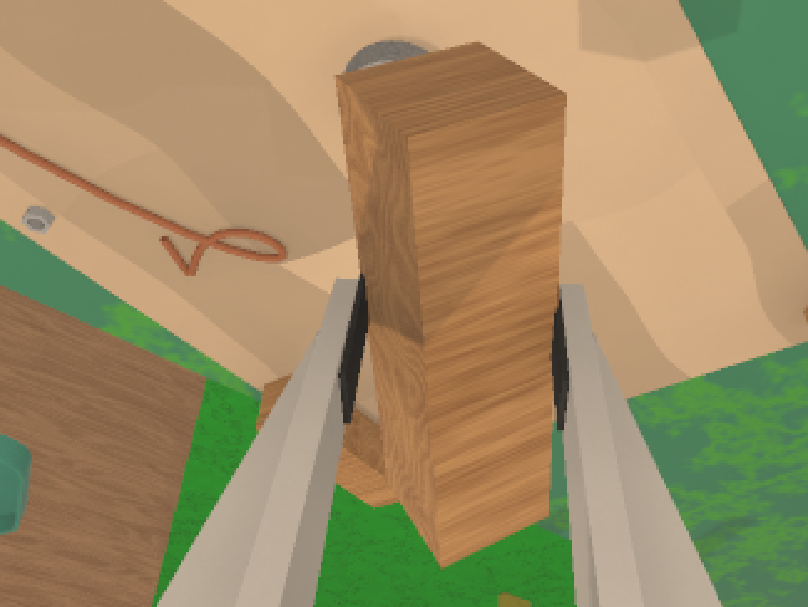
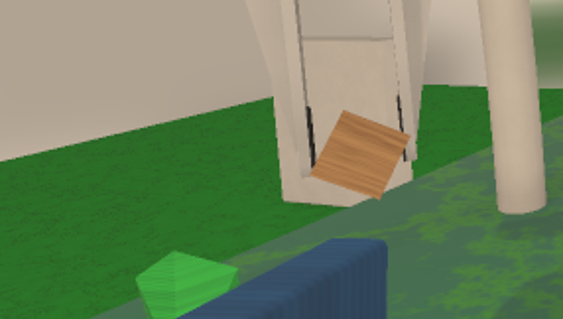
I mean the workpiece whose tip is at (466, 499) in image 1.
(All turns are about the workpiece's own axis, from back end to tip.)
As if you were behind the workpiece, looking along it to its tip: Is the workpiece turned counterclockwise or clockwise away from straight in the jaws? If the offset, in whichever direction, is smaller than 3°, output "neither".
Counterclockwise

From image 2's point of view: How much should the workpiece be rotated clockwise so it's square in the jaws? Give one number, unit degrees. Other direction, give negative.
-31

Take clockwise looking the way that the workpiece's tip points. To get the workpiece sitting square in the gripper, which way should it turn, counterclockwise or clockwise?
Clockwise

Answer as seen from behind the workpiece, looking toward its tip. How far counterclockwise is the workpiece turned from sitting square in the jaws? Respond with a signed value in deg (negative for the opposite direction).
31
